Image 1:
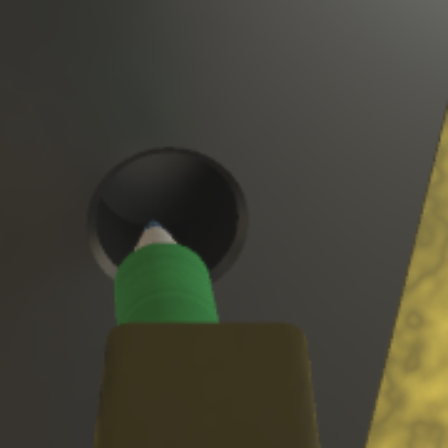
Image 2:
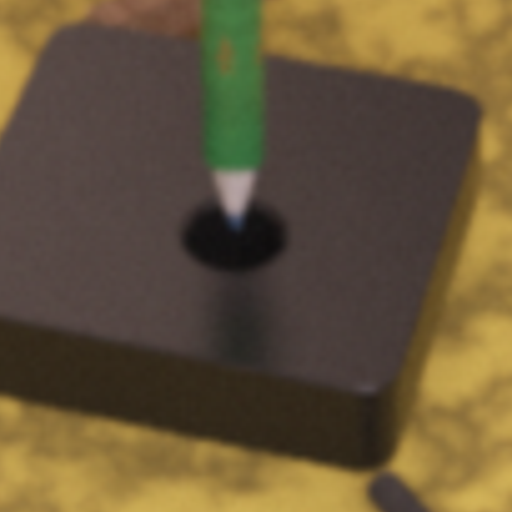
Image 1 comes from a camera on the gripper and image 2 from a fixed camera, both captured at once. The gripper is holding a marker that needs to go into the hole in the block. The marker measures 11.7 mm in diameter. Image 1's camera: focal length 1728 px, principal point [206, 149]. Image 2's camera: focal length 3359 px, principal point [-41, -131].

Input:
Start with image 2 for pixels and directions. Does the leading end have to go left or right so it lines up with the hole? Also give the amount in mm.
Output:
Left, 0.1 mm
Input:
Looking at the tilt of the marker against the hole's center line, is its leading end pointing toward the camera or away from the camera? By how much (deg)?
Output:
0°
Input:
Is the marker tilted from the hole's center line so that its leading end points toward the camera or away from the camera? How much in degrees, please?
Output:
0°
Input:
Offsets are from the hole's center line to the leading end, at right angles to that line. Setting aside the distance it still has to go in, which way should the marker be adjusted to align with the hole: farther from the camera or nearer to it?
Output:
Nearer
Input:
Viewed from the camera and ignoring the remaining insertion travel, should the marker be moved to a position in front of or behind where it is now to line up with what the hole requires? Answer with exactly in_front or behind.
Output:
in_front
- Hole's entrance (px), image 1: [167, 223]
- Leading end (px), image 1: [153, 224]
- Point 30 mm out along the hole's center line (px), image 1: [184, 322]
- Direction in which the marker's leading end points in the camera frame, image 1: [-0.09, -0.35, 0.93]
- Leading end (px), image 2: [234, 226]
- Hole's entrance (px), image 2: [234, 233]
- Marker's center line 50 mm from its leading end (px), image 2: [232, 32]
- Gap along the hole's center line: 0.2 mm
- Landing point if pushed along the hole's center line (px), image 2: [234, 226]
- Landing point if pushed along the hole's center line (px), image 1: [152, 224]
